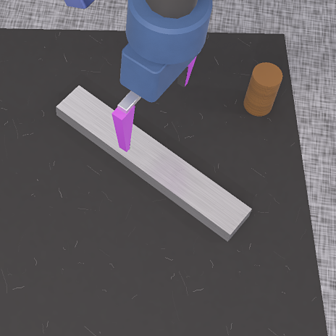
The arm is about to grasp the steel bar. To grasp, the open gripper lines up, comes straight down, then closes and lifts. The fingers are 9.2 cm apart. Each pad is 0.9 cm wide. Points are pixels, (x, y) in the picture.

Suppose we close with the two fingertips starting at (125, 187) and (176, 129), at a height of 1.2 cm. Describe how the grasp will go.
It's held firmly, and lifts cleanly.
